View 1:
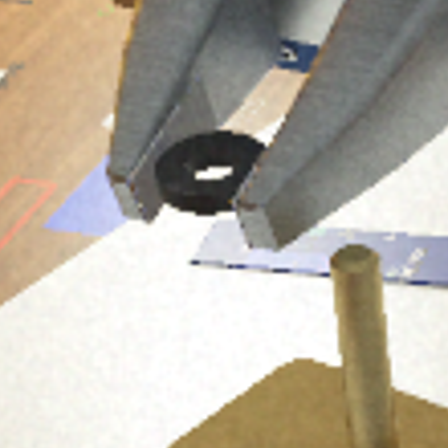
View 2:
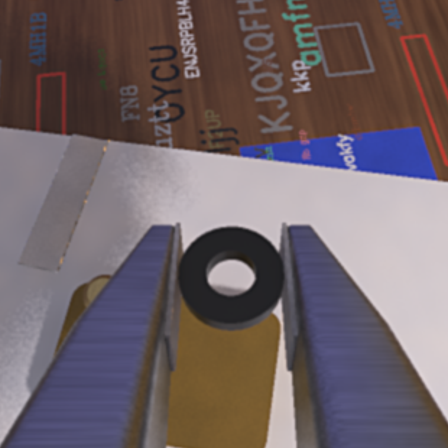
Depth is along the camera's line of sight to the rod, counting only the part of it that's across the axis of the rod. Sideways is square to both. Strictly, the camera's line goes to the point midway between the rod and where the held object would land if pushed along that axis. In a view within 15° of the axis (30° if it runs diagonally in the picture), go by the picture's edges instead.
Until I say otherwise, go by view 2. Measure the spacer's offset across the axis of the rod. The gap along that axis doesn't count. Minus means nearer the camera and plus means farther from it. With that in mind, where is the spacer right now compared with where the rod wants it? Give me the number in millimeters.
-12.2 mm
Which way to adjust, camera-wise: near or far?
Far.
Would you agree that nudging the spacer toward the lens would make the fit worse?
Yes
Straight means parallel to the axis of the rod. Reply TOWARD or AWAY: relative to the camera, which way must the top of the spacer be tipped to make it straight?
TOWARD
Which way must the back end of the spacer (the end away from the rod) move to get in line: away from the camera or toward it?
Toward it
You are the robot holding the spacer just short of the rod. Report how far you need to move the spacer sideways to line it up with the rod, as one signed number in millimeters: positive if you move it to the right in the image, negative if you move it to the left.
-29.4 mm
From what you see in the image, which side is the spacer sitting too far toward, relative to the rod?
The right
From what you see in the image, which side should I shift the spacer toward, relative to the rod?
The left
